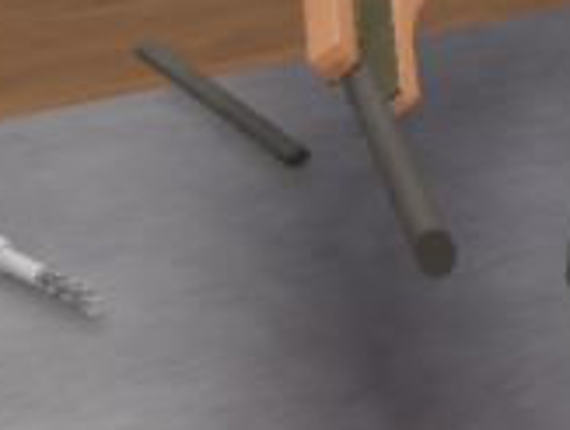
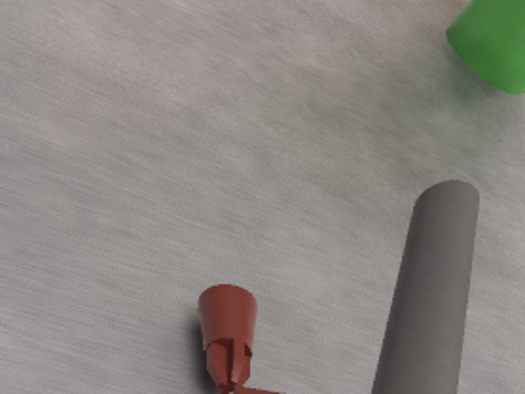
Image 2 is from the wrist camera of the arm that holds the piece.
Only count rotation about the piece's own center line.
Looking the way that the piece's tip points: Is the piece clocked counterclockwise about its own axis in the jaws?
Yes

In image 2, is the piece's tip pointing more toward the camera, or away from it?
Away

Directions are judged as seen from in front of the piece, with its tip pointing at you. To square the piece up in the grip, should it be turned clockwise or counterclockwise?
Counterclockwise

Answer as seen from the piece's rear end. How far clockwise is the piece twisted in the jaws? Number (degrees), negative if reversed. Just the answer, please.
-31
